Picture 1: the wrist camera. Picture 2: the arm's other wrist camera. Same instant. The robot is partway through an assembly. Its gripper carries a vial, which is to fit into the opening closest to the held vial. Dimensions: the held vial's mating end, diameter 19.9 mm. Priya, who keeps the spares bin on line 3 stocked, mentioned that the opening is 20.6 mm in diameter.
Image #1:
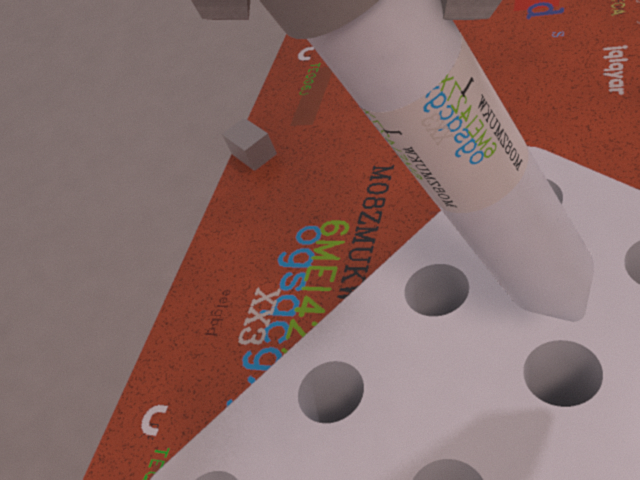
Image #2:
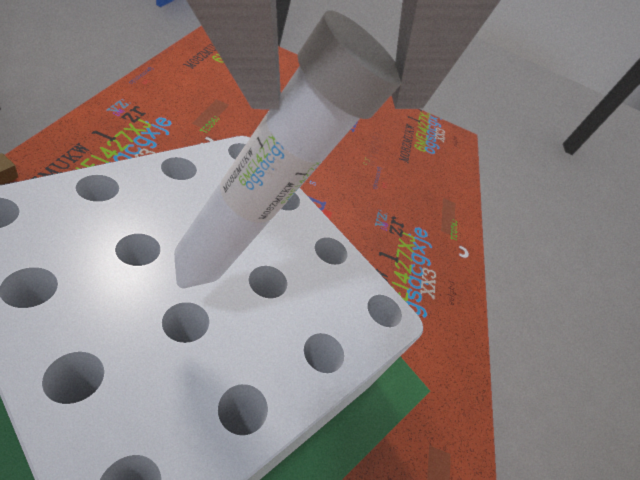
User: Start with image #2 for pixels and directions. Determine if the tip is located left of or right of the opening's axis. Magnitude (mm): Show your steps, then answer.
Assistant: Tip at [182, 283], opening at [186, 321]
Gap along the axis ≈ 28.9 mm
Pushed straight in, it lands at [178, 319]
Its miss has a component of 8.3 px left
Scale that way ≈ 2.32 px/mm
Offset = 8.3 / 2.32 = 3.6 mm
So: Left, 3.6 mm

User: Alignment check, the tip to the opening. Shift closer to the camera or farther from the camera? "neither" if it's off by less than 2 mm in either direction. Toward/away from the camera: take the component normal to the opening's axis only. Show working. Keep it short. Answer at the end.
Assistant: Image #2: tip at [182, 283], opening at [186, 321]
Image #1: tip at [575, 312], opening at [562, 372]
Let g be the gap along the axis, d the offset away from image #2's camera, and s the offset to the right in image #2
s ≈ -3.6 mm
In image #2 it looks 15.0 mm out along the axis: 0.49 g + 0.87 d + 0.02 s = 15.0
In image #1 it looks 14.2 mm out along the axis: 0.49 g - 0.84 d - 0.23 s = 14.2
Solving: g = 29.0 mm, d = 1.0 mm
So: neither

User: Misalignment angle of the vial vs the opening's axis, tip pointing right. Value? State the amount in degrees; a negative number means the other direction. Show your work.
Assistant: Tip at [182, 283]
50 mm back along its center line: [240, 208]
If it were straight, that would be at [193, 193]
The difference has a component of 48.3 px right
At about 3.21 px/mm, that's 48.3 / 3.21 = 15.0 mm
Its top leans asin(15.0 / 50) = 17° that way, so its tip points left
So: -17

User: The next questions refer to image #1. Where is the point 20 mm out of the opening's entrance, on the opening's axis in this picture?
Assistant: [559, 332]

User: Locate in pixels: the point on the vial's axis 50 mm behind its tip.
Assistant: [490, 189]

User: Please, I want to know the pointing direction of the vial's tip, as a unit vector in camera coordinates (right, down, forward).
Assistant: [0.56, 0.55, 0.62]

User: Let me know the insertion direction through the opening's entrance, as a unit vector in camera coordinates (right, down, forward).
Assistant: [0.29, 0.64, 0.71]

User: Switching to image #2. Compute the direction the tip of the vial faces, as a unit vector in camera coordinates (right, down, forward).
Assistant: [-0.58, 0.55, 0.60]

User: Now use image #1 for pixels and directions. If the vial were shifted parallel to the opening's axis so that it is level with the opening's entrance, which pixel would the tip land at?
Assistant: [577, 372]

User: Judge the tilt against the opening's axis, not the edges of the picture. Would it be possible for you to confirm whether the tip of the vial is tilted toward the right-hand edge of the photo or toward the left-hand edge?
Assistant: It is tilted toward the right-hand edge.

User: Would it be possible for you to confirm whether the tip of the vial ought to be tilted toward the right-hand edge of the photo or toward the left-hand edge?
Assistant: It ought to be tilted toward the left-hand edge.
